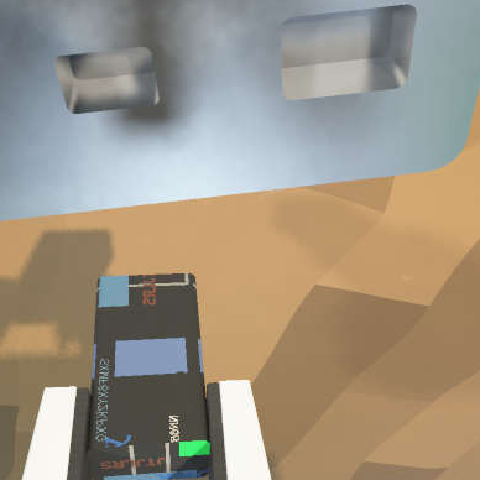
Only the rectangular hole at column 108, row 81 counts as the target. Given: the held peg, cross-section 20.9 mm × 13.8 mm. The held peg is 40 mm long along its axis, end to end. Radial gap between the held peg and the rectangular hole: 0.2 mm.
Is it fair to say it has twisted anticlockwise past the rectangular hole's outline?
No
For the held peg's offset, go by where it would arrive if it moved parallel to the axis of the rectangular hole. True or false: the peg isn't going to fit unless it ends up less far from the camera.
True
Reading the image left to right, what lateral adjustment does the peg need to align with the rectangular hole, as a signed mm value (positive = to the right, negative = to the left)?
-10.5 mm
